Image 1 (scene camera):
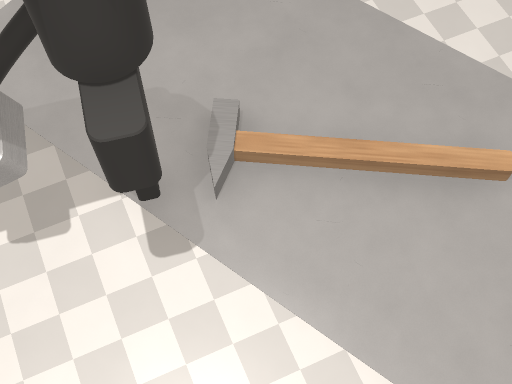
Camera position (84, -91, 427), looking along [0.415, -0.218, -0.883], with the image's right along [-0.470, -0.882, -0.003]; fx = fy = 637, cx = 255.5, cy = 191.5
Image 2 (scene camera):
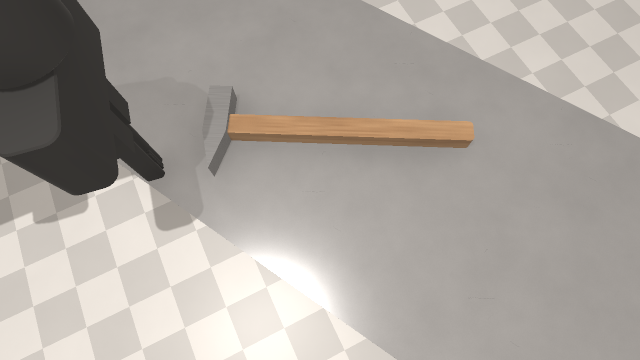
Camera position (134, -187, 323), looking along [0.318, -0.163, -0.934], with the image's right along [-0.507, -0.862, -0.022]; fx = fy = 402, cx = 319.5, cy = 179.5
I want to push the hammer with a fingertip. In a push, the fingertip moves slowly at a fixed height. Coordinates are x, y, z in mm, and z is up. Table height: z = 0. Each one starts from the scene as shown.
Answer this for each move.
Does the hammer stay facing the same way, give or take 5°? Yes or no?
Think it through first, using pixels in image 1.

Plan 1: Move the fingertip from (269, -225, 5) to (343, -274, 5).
Center of mass: (244, 142)
Path: (300, 189) to (306, 94)
Looking along the push, its line passes 46 mm right of the center of mass.
Pushing on the right turns it counterclockwise.
Answer: No

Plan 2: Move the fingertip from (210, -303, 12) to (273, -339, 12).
Center of mass: (244, 142)
Path: (433, 203) to (423, 120)
Looking along the push, its line passes 140 mm right of the center of mass.
Pushing on the right turns it counterclockwise.
Answer: No
